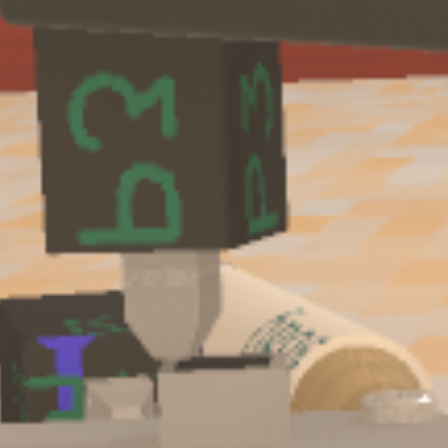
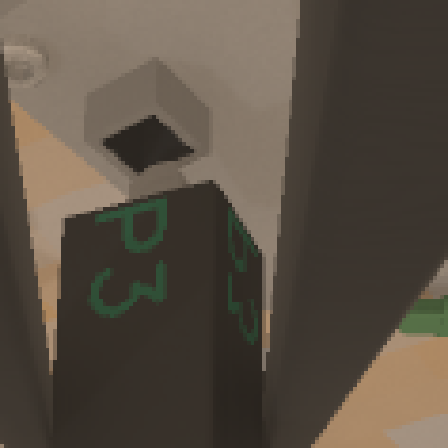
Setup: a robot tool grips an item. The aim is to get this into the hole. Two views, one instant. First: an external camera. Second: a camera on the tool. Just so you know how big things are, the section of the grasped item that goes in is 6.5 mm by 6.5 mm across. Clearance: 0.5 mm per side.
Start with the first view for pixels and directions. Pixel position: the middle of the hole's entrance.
[223, 362]
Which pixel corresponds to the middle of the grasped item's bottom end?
[176, 356]
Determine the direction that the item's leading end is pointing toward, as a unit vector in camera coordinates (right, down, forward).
[0.04, 0.99, 0.14]
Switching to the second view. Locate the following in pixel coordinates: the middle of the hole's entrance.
[147, 146]
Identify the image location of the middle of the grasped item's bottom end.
[166, 170]
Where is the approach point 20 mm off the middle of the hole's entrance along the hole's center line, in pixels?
[144, 294]
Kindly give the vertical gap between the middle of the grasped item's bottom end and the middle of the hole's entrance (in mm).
1 mm
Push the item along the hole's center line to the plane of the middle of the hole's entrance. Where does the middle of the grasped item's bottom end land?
[166, 166]
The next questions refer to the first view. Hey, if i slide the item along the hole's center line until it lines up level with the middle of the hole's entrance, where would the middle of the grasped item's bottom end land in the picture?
[176, 364]
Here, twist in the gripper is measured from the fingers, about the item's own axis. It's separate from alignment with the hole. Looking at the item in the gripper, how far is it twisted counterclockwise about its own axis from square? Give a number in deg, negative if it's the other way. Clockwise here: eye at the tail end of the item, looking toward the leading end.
23
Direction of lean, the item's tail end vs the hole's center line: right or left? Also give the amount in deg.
0°
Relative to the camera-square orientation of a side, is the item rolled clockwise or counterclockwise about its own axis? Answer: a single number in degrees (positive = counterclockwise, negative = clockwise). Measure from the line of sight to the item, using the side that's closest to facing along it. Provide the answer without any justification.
-17
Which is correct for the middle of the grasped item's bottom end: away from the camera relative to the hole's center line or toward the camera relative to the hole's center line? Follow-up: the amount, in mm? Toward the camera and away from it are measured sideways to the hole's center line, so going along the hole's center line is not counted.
0 mm
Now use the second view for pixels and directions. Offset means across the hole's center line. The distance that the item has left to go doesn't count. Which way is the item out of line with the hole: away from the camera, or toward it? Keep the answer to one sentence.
It is out of line away from the camera.
